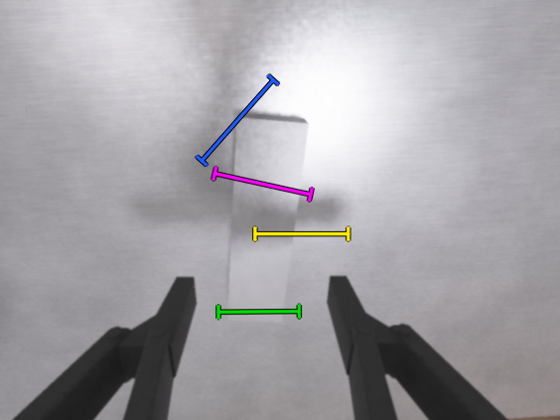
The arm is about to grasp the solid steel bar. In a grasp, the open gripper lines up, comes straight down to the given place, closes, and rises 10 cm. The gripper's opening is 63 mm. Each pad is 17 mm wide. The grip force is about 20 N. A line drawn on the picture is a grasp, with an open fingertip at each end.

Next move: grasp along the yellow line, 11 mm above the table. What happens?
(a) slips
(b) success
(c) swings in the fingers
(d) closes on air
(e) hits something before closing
e
